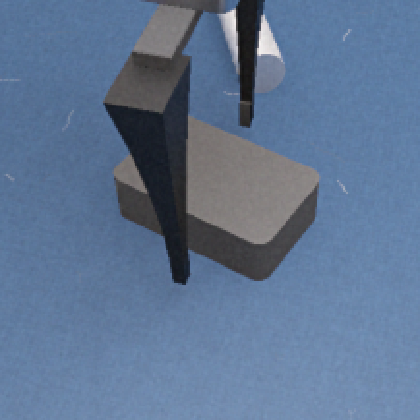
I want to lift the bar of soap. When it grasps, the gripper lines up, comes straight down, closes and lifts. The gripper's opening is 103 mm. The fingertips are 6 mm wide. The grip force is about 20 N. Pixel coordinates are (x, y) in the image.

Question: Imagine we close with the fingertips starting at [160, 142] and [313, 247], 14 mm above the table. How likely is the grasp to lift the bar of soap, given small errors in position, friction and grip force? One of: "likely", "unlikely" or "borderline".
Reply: borderline
